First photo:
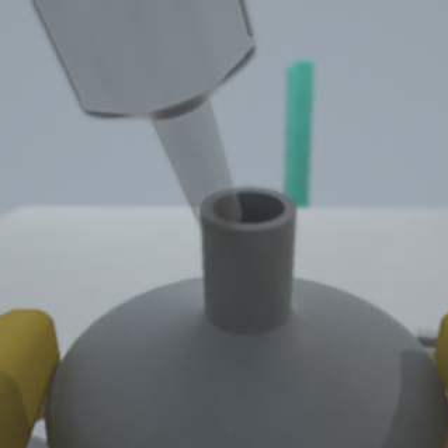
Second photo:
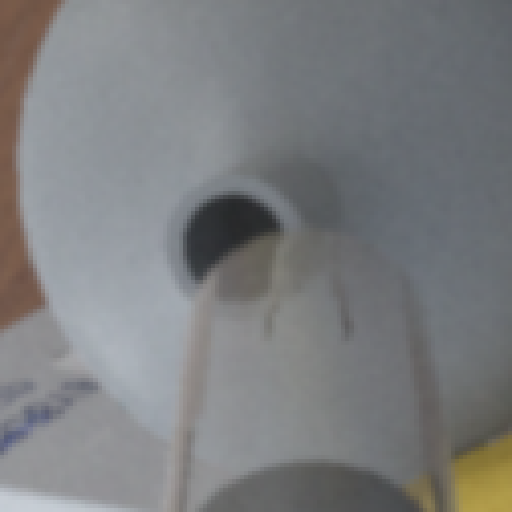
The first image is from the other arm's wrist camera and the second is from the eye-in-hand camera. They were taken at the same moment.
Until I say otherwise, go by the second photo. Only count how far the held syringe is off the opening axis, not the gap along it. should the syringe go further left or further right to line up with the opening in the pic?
further left
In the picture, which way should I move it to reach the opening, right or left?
left
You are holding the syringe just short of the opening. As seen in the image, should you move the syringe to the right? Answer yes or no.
No
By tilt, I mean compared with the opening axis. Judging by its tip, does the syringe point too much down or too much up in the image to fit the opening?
up
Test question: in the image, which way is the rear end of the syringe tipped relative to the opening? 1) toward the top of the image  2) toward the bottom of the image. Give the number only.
2
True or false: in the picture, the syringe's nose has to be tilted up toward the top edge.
False
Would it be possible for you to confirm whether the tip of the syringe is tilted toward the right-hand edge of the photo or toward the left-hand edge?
It is tilted toward the left-hand edge.
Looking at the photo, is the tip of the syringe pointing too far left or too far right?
It's pointing too far left.
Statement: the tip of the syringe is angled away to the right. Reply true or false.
false
